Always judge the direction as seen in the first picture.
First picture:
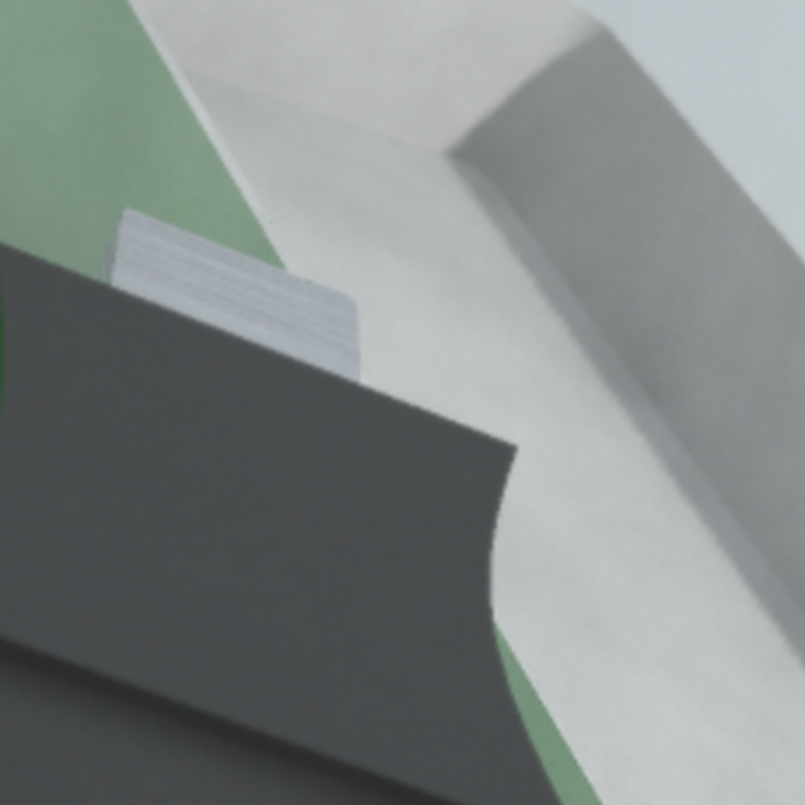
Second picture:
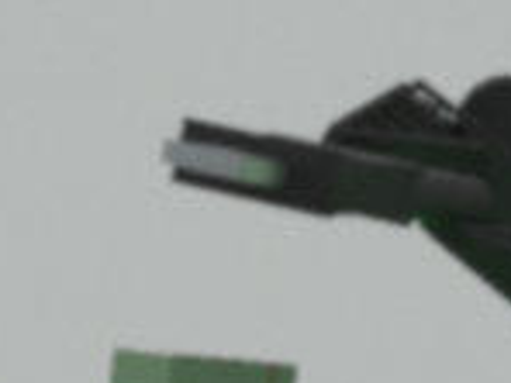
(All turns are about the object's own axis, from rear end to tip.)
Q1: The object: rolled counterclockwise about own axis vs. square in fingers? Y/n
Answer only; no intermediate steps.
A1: no
